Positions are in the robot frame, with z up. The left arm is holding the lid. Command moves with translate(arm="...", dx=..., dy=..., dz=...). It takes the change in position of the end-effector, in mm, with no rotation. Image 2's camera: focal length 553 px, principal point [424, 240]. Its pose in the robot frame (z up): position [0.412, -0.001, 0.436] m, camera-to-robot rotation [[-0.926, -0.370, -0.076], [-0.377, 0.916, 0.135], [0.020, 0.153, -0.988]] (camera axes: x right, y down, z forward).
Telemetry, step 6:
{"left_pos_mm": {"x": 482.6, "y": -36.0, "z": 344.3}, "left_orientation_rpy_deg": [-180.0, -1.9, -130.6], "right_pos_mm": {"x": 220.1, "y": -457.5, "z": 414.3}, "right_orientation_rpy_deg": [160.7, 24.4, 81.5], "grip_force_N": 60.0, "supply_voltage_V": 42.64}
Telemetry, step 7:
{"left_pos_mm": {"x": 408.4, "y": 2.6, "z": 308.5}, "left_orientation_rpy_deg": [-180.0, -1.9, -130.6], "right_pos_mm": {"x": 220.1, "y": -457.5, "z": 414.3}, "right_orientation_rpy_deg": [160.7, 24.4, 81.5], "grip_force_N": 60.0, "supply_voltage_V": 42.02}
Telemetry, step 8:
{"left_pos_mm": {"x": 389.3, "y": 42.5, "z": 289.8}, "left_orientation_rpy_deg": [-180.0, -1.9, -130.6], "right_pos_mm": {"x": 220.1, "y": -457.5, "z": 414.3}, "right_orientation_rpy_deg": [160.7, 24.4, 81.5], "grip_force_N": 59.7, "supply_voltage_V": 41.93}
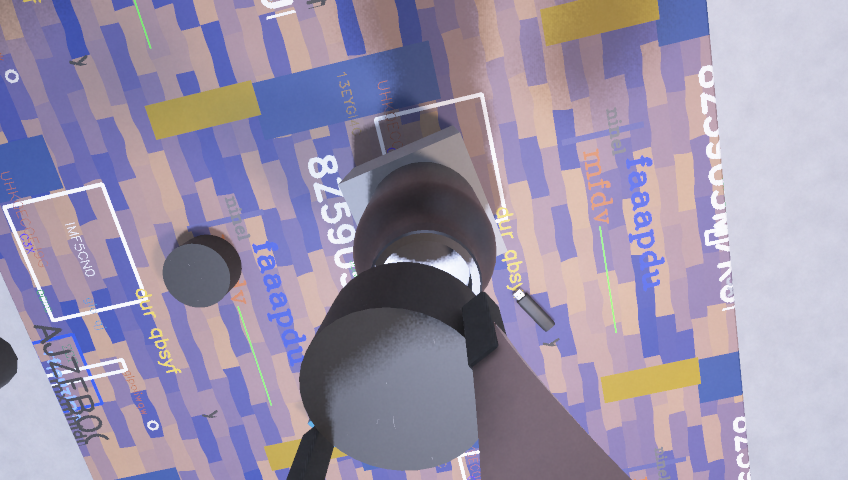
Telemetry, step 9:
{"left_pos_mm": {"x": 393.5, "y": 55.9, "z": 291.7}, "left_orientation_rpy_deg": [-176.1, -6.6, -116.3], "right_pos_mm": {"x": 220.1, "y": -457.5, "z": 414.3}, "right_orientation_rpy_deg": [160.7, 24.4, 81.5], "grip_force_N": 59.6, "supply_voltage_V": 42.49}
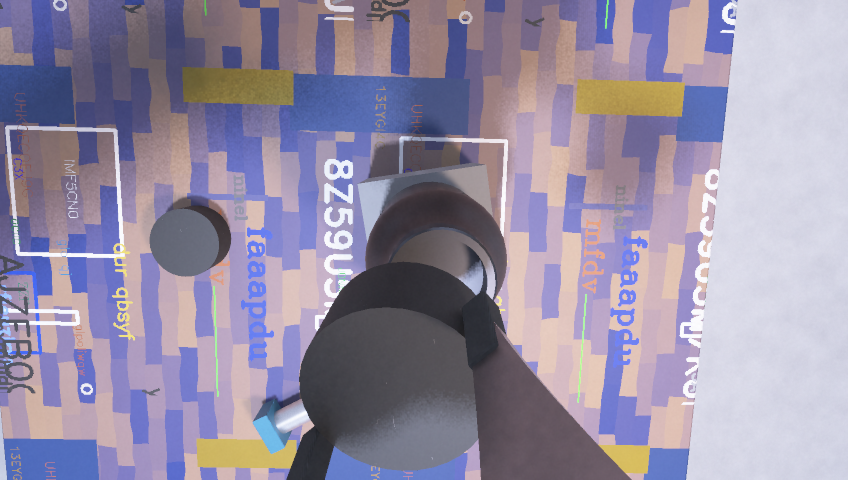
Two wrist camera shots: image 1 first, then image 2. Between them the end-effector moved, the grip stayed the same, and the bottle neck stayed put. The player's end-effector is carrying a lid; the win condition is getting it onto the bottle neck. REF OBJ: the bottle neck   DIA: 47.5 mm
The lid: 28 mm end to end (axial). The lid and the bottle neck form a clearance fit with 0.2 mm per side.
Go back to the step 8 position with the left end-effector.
translate(arm="left", dx=-4.2, dy=-13.4, dz=-1.9)

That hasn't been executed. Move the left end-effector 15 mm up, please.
translate(arm="left", dx=0.0, dy=0.0, dz=15.0)
